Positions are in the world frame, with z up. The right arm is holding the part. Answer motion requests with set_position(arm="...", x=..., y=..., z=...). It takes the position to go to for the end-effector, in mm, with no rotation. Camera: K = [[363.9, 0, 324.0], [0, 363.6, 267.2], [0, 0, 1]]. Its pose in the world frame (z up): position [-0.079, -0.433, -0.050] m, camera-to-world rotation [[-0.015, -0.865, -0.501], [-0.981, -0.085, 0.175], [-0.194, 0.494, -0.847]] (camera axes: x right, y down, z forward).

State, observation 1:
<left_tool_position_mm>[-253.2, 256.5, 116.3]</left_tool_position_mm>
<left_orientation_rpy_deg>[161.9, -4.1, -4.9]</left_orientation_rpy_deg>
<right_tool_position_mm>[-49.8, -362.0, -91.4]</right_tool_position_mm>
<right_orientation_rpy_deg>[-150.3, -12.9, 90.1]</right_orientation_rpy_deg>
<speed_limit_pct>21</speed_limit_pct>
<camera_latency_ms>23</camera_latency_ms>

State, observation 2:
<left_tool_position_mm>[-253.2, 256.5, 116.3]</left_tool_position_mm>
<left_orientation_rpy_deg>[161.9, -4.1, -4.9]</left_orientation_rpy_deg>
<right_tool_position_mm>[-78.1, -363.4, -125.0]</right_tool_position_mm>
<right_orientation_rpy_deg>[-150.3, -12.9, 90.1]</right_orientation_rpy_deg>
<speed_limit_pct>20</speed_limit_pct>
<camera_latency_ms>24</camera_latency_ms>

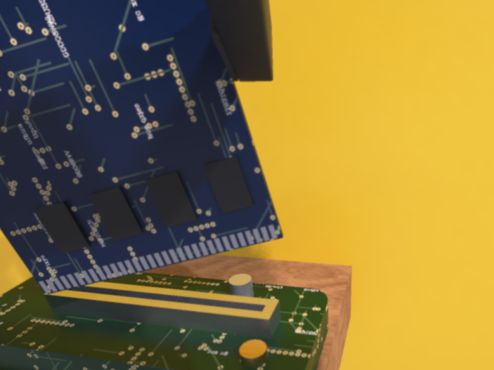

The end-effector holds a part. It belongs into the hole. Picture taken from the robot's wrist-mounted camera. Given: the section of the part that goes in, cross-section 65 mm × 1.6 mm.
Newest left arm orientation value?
[161.9, -4.1, -4.9]
